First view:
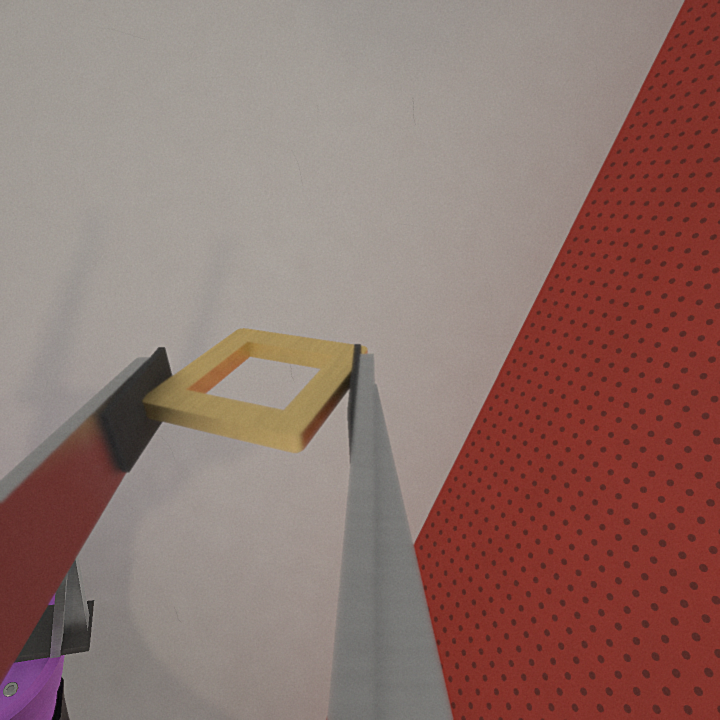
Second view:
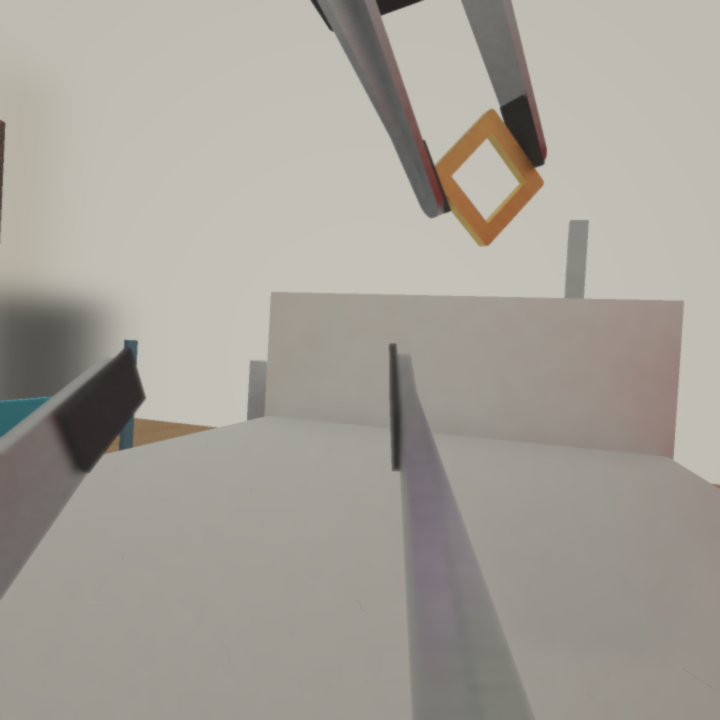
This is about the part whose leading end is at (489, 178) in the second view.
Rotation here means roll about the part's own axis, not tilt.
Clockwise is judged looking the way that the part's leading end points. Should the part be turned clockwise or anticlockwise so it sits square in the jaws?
Anticlockwise

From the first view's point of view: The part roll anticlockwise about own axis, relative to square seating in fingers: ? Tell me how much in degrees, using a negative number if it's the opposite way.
-19

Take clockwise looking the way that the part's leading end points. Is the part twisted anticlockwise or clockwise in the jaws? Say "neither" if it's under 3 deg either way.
Clockwise

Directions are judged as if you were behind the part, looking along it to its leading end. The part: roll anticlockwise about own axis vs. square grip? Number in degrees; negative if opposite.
-19
